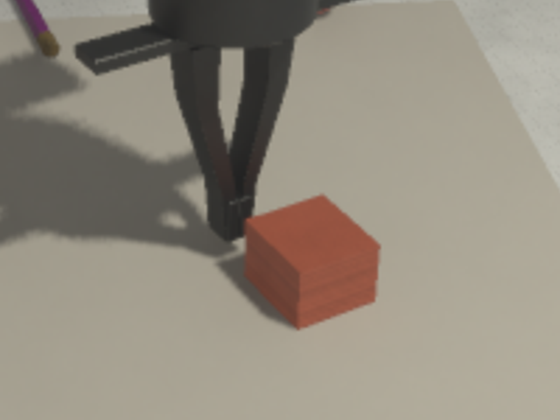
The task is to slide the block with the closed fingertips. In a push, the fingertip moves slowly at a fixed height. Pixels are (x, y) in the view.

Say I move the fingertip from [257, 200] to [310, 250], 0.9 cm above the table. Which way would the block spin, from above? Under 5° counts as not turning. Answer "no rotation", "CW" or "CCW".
CW
